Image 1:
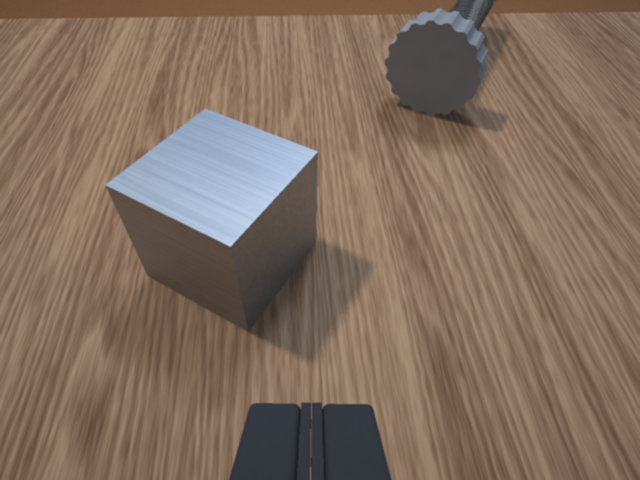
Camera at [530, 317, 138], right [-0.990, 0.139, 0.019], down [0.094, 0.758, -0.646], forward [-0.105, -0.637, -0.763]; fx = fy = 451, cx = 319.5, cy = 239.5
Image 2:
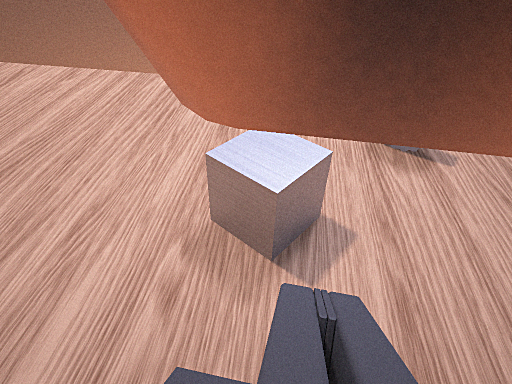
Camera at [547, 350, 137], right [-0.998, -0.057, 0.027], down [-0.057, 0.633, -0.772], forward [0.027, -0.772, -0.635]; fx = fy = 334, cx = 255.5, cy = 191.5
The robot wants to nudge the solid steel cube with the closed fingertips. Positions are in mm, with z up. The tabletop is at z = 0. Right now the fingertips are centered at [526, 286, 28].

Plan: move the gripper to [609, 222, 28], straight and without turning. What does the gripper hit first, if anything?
Nothing

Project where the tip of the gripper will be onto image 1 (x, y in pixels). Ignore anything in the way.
[9, 261]

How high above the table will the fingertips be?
28 mm
